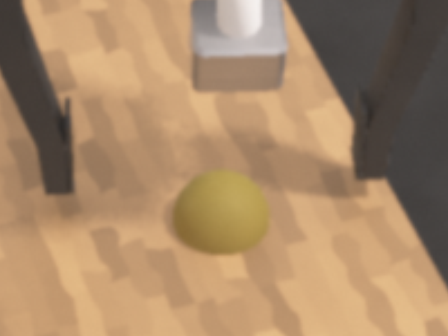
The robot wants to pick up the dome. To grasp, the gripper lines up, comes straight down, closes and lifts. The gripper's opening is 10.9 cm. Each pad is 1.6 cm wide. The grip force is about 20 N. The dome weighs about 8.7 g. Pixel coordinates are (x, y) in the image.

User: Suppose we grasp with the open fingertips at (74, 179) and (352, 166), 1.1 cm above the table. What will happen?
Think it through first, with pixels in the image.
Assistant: Way in: clear.
The fingers overlap it by 0.7 cm from their tips.
They meet a corner or a slope.
That's too steep for friction to hold.
Answer: It slips out of the fingers as they lift.
